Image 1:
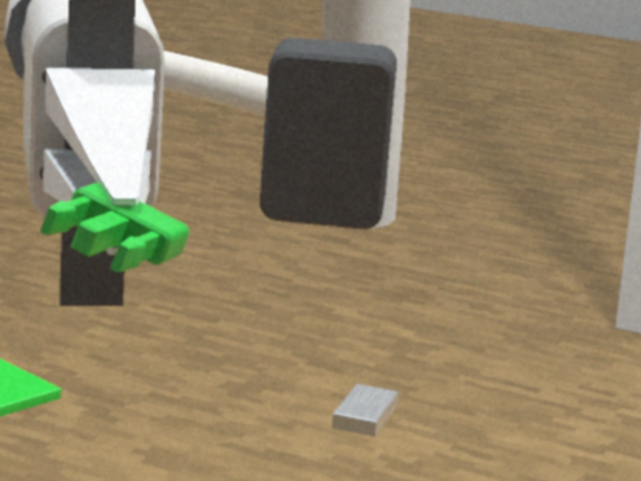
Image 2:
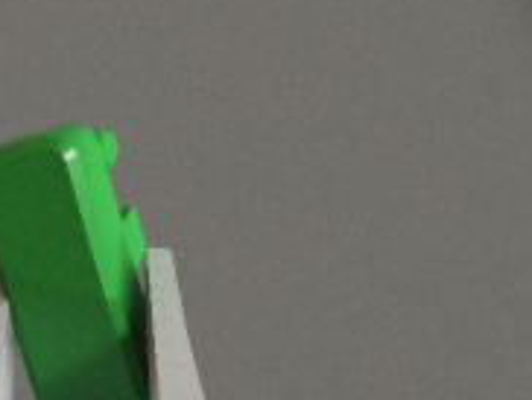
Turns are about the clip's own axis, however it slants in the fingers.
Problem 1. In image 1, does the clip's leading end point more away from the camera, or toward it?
Toward

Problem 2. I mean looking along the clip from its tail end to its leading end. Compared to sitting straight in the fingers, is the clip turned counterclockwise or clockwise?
Counterclockwise
